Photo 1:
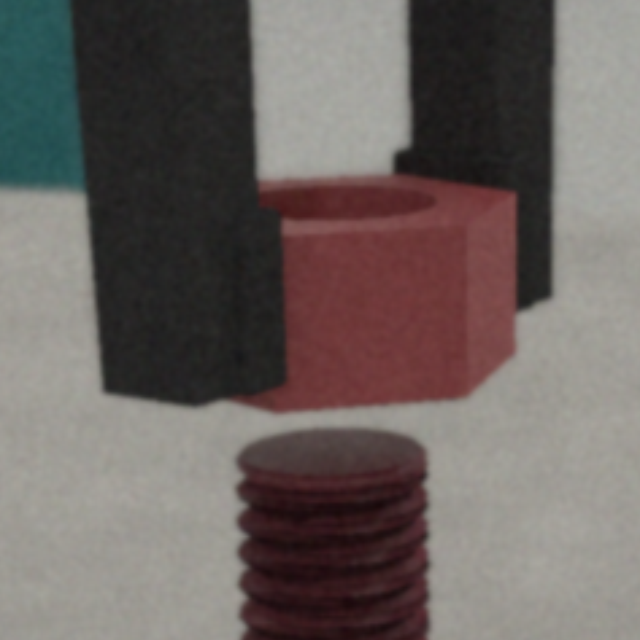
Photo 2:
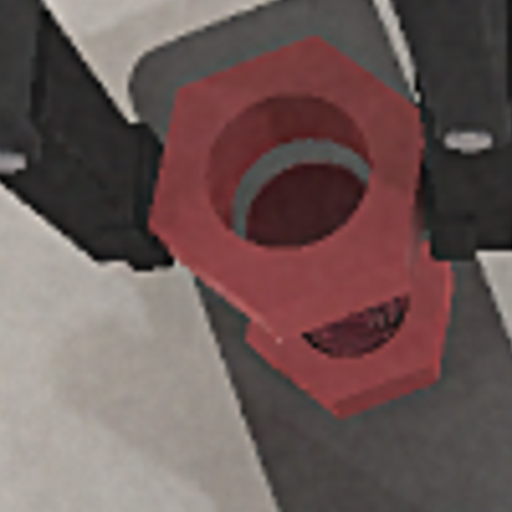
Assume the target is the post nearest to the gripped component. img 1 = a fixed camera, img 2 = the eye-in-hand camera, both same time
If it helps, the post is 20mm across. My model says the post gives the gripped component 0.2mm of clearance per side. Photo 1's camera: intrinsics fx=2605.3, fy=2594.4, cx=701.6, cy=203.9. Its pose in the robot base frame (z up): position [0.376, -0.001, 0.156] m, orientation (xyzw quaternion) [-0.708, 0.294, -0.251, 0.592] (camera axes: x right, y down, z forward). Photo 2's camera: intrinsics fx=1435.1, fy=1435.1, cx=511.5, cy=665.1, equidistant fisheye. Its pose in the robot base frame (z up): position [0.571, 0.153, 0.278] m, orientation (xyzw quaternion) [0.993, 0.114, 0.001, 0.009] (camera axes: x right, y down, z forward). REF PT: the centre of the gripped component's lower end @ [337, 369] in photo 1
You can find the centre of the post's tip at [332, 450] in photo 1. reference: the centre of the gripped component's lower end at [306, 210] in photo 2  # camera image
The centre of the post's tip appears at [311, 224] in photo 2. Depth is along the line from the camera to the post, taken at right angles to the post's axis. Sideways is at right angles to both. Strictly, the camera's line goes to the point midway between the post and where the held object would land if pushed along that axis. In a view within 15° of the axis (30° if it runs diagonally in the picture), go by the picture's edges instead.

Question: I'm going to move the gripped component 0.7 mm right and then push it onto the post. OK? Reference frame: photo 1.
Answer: No. That move goes the wrong way. Move the gripped component 0.7 mm left. Then push it straight on.
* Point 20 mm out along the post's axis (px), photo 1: [328, 255]
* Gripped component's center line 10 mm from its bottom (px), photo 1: [336, 271]
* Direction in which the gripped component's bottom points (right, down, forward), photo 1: [-0.01, 0.98, 0.17]
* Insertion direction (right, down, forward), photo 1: [-0.01, 0.98, 0.17]
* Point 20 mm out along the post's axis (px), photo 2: [290, 179]
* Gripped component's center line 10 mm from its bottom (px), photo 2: [295, 187]
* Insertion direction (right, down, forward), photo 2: [0.00, -0.02, 1.00]
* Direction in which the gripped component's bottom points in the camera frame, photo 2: [0.00, -0.02, 1.00]
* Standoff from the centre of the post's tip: 8.4 mm
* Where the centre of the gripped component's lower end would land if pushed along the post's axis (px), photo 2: [315, 227]
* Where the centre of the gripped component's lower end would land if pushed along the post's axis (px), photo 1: [339, 449]
